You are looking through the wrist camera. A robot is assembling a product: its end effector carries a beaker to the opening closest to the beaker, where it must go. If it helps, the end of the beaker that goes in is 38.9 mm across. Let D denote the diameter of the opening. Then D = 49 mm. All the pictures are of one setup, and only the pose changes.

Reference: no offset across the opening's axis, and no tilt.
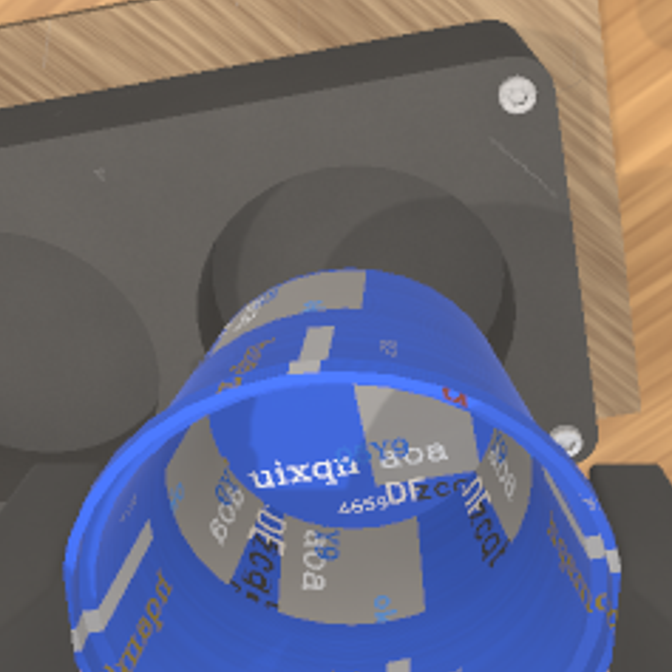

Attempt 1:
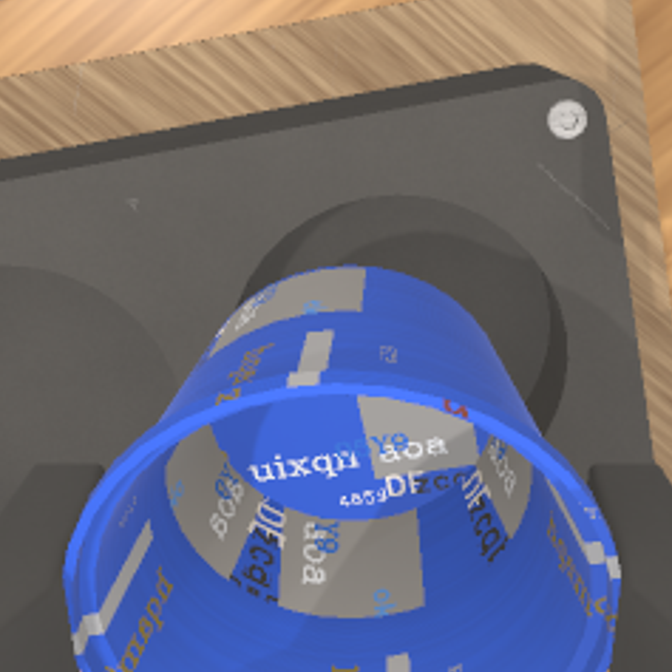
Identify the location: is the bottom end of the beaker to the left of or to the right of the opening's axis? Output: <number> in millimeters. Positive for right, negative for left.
-6.3

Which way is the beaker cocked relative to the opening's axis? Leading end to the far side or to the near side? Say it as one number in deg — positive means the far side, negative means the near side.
-10
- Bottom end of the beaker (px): (351, 400)

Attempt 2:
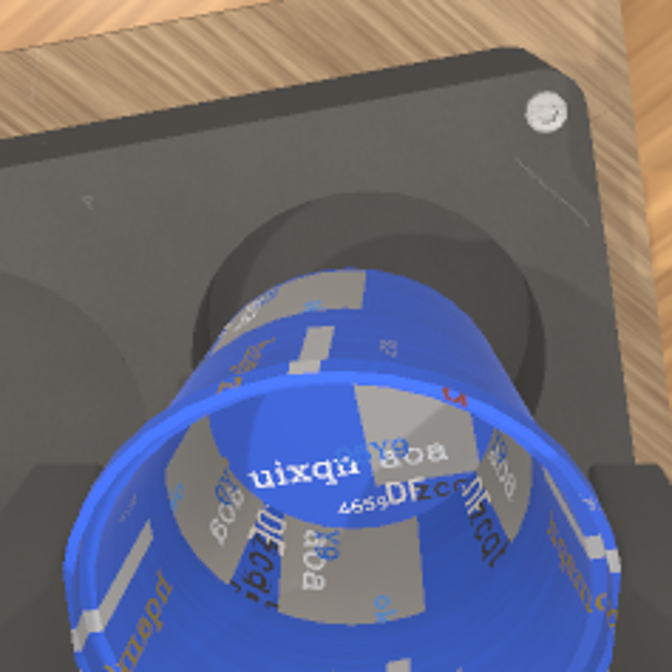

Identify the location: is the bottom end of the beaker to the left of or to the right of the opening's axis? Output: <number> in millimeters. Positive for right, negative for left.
-2.1

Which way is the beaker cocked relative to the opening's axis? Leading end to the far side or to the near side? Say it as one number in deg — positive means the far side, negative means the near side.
-6
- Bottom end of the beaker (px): (352, 405)
